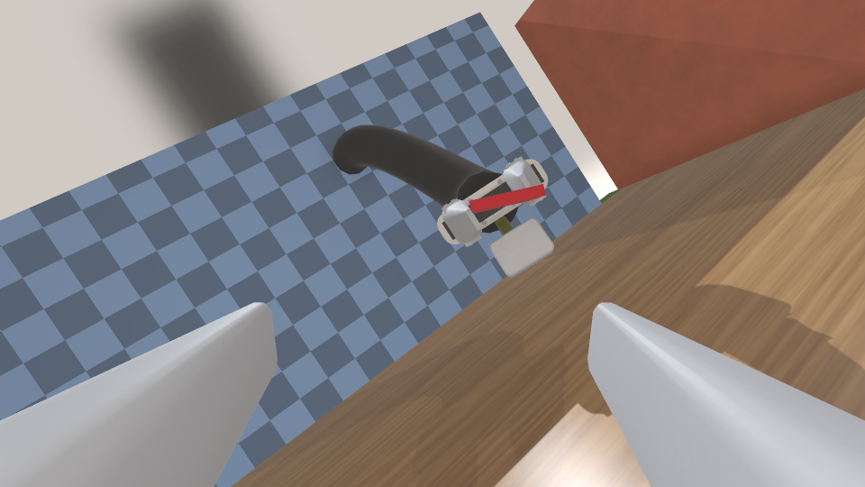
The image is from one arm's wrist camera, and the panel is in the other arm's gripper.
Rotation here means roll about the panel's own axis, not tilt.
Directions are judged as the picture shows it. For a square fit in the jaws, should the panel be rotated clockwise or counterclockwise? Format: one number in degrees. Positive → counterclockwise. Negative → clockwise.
20

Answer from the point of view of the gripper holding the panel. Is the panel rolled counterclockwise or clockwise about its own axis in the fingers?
counterclockwise

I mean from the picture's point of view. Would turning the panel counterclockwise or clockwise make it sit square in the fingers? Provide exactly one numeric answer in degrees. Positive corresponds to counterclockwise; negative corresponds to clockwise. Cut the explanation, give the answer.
20
